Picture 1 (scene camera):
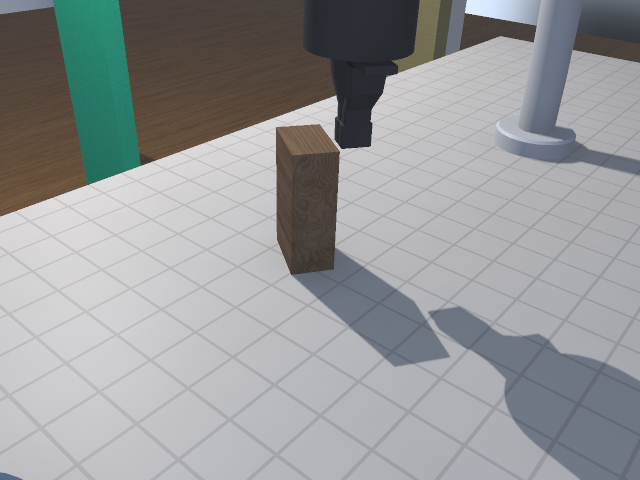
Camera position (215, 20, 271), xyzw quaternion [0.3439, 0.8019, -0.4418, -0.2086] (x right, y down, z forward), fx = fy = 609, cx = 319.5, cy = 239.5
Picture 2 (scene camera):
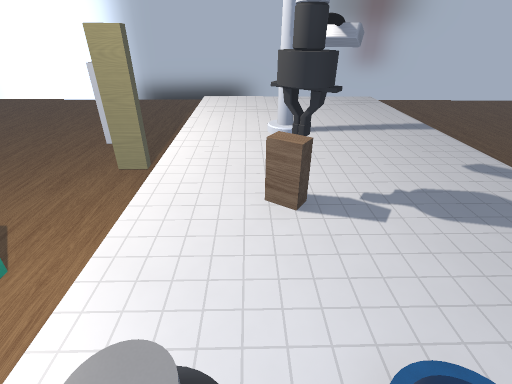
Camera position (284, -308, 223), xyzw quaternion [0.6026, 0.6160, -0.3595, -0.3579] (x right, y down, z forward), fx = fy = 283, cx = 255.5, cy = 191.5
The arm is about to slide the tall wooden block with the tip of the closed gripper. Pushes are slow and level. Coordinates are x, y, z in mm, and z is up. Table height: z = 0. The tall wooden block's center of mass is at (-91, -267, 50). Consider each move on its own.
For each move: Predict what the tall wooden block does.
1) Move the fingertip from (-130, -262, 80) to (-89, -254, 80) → It starts to tip over.
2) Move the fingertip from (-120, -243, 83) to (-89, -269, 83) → It starts to tip over.
